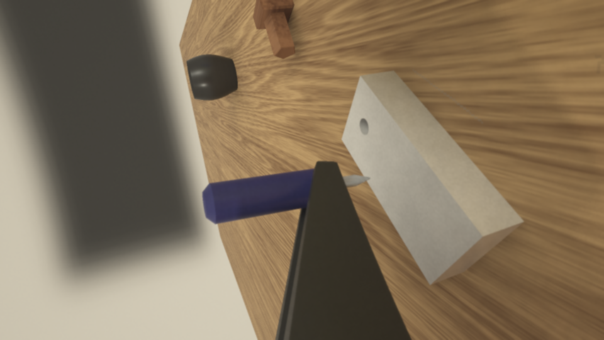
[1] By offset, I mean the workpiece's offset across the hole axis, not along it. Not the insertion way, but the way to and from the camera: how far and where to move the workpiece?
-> 5 mm farther from the camera
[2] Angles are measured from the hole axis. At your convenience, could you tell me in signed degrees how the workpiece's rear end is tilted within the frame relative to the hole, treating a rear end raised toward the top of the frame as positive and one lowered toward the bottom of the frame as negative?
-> +5°
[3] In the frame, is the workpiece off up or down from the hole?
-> down
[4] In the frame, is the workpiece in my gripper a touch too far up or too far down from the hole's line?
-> down
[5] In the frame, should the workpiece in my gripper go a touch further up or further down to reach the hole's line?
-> up
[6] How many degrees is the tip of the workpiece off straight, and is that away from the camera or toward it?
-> 3°, away from the camera
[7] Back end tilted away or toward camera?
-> toward
